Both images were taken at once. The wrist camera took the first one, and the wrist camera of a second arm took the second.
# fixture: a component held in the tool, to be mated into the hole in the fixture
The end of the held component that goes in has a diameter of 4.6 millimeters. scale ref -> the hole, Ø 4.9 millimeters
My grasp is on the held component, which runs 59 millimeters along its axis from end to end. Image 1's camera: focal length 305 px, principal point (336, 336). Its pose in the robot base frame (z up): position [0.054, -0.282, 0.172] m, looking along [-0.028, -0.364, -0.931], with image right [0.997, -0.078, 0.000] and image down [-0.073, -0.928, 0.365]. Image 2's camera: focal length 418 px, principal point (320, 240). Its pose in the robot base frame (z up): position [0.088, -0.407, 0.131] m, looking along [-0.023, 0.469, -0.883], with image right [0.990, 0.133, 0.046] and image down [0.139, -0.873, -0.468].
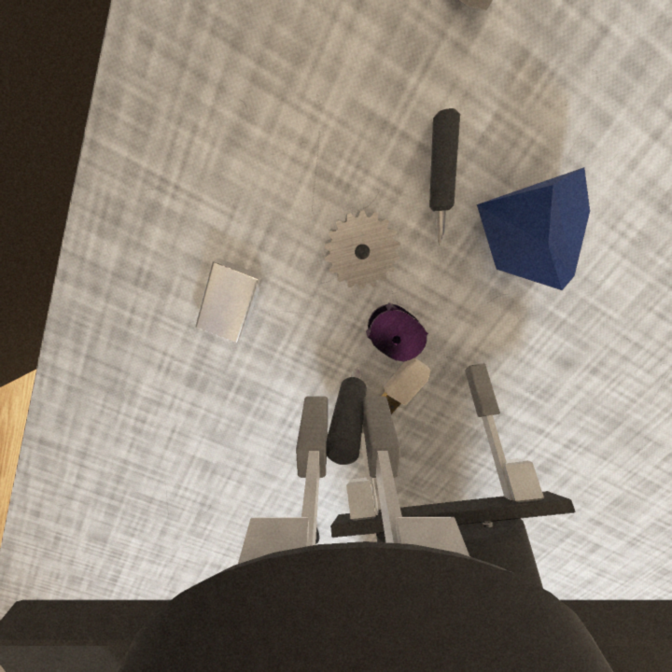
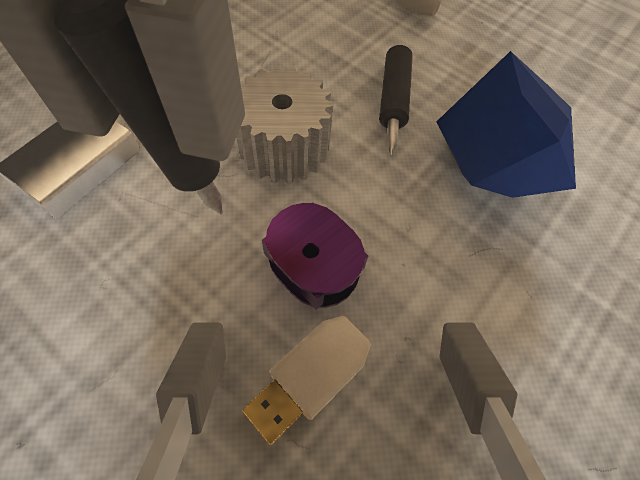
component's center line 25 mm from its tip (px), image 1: (351, 396)
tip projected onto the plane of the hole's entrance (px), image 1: (354, 349)
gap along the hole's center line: 22 mm
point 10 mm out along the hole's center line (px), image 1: (400, 347)
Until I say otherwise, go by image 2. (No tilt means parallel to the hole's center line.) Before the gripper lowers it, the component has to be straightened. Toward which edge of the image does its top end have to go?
Right
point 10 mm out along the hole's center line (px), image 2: (311, 235)
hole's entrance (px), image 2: (310, 250)
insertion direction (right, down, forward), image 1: [0.00, -0.36, 0.93]
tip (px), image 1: (357, 367)
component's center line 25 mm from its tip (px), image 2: (183, 151)
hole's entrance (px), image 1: (396, 340)
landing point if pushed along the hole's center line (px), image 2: (232, 251)
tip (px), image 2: (221, 213)
